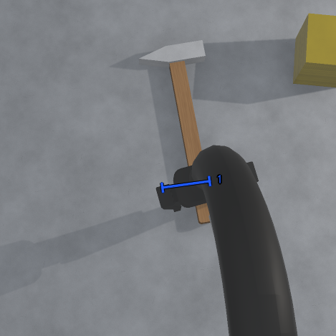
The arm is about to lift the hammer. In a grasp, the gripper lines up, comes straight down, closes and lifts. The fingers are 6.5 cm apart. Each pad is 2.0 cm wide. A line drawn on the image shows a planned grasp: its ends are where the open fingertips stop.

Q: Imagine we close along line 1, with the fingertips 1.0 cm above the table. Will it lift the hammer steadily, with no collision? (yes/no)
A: no
